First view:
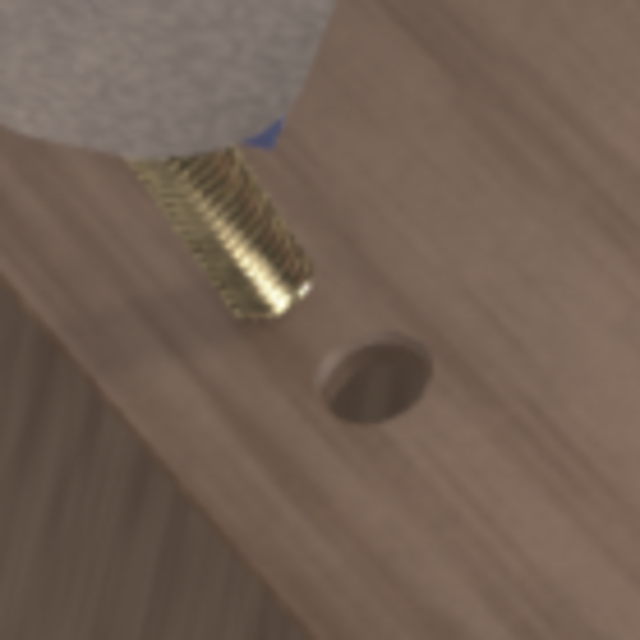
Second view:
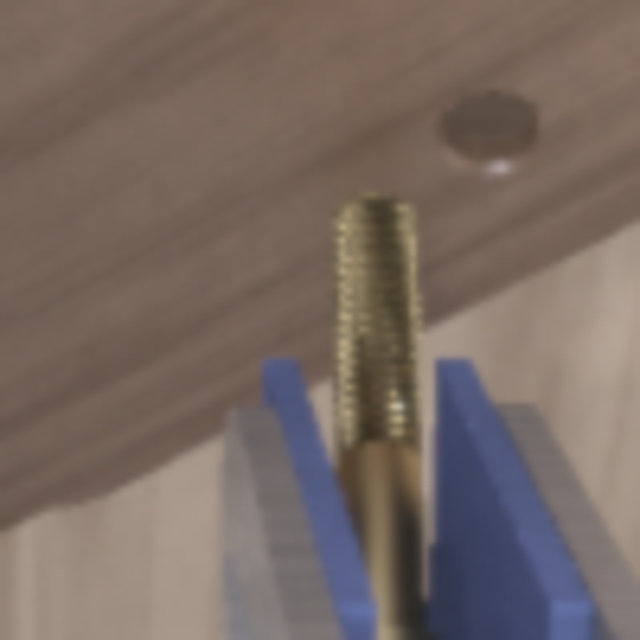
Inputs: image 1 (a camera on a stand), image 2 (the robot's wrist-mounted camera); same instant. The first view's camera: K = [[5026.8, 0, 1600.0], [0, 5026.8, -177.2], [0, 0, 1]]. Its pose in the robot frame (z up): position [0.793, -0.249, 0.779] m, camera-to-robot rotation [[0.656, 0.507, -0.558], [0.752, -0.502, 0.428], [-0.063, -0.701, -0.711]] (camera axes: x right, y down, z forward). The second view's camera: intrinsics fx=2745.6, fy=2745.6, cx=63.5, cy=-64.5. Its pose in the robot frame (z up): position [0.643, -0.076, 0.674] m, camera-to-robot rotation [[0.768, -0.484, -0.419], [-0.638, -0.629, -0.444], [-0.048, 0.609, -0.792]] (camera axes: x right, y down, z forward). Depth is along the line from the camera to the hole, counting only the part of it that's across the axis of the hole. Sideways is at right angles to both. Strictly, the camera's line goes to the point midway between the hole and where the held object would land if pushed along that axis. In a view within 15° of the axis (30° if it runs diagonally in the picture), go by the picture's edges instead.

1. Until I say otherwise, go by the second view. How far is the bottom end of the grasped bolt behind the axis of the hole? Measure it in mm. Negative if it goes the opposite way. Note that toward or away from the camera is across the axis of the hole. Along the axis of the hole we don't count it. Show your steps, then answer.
The second view: tip at [373, 215], hole at [490, 133]
The first view: tip at [272, 287], hole at [372, 378]
Let g be the gap along the axis, d the offset away from the second view's camera, and s the offset to the right in the second view
s ≈ -8.6 mm
In the second view it looks 5.0 mm out along the axis: 0.67 g + 0.74 d + 0.02 s = 5.0
In the first view it looks -3.9 mm across the axis (right is positive): -0.96 d - 0.27 s = -3.9
Solving: g = 0.6 mm, d = 6.5 mm
So: +6.5
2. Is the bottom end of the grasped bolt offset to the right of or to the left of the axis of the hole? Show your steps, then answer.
Tip at [373, 215], hole at [490, 133]
Gap along the axis ≈ 0.6 mm
Pushed straight in, it lands at [373, 209]
Its miss has a component of 123.4 px to the left
Scale that way ≈ 14.38 px/mm
Offset = 123.4 / 14.38 = 8.6 mm
So: Left
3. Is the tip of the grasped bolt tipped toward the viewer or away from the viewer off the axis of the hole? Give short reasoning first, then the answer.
If it were straight, the grasped bolt would be seen about 43° from end-on
It's seen about 54° from end-on
Its rear end leans 54 - 43 = 11° away from the viewer, so its tip points toward the viewer
So: Toward
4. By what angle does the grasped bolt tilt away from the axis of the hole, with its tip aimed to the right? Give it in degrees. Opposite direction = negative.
+2
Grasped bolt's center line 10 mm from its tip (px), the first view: [206, 189]
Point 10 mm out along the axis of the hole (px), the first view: [334, 278]
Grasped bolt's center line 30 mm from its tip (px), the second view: [381, 597]
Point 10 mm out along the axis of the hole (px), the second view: [502, 233]
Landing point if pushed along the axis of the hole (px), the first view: [274, 293]
